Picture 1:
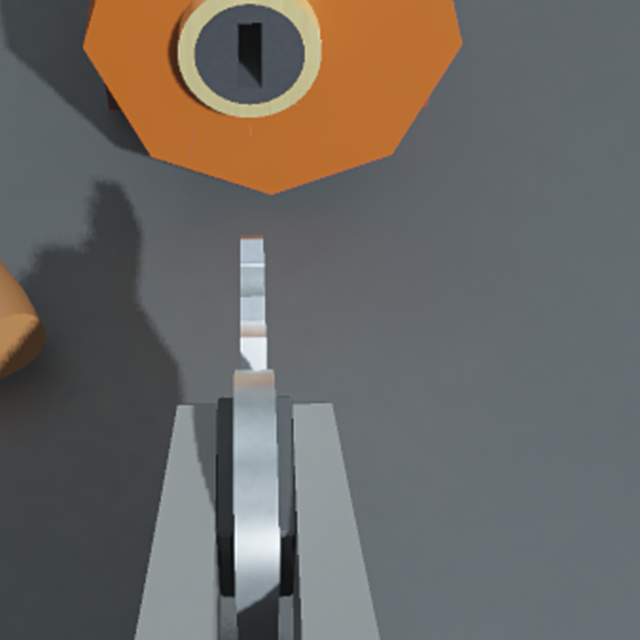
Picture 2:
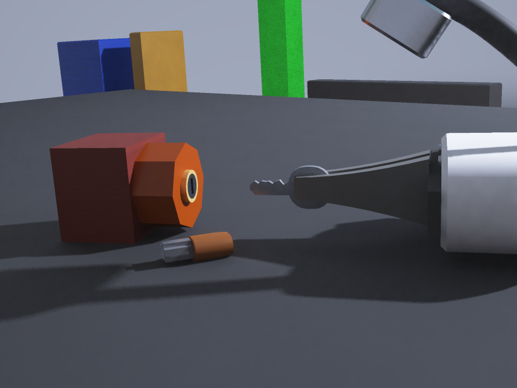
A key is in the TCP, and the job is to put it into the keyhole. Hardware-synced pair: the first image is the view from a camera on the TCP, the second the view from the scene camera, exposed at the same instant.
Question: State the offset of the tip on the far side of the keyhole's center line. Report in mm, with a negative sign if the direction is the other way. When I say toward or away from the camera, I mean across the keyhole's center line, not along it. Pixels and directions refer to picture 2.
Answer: 0.0

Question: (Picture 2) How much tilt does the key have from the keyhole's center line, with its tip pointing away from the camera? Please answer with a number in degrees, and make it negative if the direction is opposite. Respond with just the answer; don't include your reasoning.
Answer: 0

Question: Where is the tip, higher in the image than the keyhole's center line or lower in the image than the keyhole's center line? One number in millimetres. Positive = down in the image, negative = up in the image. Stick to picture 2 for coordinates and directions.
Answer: 0.1

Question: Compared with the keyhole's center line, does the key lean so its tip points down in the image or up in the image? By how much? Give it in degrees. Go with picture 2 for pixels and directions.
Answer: 0°

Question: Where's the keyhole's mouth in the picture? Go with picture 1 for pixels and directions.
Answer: [249, 56]

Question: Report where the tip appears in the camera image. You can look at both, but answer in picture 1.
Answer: [251, 244]

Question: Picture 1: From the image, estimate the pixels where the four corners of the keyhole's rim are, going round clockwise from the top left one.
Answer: [236, 23], [261, 22], [261, 88], [238, 88]

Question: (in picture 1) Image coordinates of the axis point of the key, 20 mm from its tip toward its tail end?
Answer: [254, 384]

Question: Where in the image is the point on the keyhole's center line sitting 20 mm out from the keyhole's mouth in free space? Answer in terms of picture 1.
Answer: [250, 154]

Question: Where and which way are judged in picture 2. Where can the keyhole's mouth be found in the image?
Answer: [192, 186]

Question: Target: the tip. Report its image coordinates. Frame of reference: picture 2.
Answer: [250, 186]

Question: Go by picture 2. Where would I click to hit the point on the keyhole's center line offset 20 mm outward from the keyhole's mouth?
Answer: [224, 186]

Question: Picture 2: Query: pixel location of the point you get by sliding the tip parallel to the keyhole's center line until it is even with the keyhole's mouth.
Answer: [192, 186]

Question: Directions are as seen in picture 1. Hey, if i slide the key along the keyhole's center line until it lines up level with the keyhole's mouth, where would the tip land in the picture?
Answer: [249, 57]
